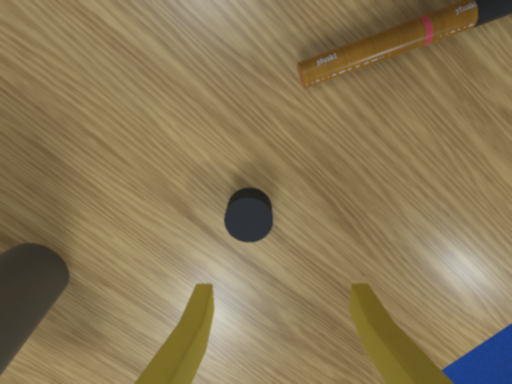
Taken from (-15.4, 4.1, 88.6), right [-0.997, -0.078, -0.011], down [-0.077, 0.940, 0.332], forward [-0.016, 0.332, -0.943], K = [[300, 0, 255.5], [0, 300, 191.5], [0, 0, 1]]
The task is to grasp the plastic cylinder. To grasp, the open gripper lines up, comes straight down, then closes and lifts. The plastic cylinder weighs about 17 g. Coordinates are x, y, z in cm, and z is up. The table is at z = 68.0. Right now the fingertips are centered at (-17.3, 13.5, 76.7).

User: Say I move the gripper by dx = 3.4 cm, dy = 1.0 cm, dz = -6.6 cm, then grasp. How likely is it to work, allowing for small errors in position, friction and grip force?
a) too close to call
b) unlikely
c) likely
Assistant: b
